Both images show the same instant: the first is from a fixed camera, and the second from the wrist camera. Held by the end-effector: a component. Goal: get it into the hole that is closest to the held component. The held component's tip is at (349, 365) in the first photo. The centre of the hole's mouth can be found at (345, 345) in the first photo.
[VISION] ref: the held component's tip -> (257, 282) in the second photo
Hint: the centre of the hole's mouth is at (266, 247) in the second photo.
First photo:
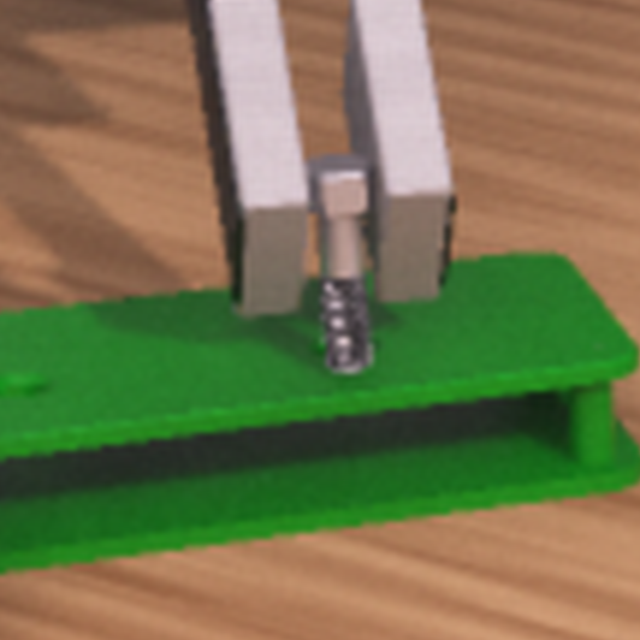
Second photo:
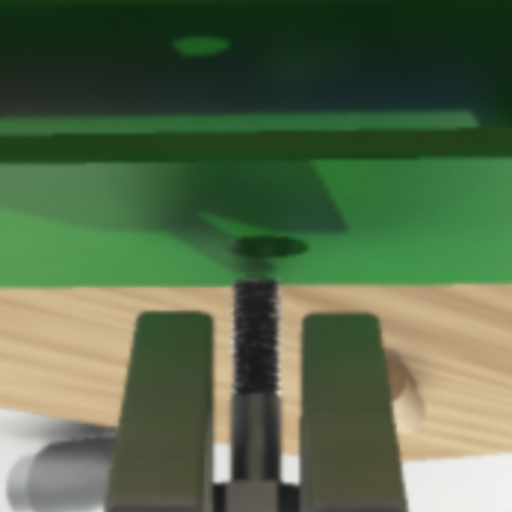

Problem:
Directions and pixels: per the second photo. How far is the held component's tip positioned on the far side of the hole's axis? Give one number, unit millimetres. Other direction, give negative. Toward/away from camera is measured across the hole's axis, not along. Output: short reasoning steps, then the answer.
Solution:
The second photo: leading end at (257, 282), hole at (266, 247)
The first photo: leading end at (349, 365), hole at (345, 345)
Let g be the gap along the axis, d the offset away from the second photo's camera, and s the offset to the right in the second photo
s ≈ -0.9 mm
In the second photo it looks 3.3 mm out along the axis: 0.97 g + 0.25 d = 3.3
In the first photo it looks -2.1 mm out along the axis: 0.94 g - 0.33 d + 0.04 s = -2.1
Solving: g = 1.0 mm, d = 9.2 mm
Answer: 9.2

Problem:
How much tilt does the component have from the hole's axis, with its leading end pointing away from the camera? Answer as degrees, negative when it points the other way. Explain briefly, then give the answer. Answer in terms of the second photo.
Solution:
If it were straight, the component would be seen about 77° from end-on
It's seen about 77° from end-on
Its back end leans 77 - 77 = 0°
Answer: 0

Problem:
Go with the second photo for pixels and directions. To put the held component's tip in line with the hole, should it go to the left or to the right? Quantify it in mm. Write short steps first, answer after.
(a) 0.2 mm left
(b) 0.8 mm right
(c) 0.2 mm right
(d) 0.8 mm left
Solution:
Leading end at (257, 282), hole at (266, 247)
Gap along the axis ≈ 1.0 mm
Pushed straight in, it lands at (257, 271)
Its miss has a component of 9.1 px to the left
Scale that way ≈ 10.74 px/mm
Offset = 9.1 / 10.74 = 0.8 mm
Answer: b
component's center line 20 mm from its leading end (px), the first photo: (337, 188)
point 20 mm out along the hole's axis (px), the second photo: (265, 482)
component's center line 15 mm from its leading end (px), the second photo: (255, 446)
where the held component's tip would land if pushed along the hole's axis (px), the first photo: (349, 374)

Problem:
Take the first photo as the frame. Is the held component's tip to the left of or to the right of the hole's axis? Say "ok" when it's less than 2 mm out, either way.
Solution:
ok

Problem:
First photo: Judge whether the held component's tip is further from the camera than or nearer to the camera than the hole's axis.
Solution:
nearer
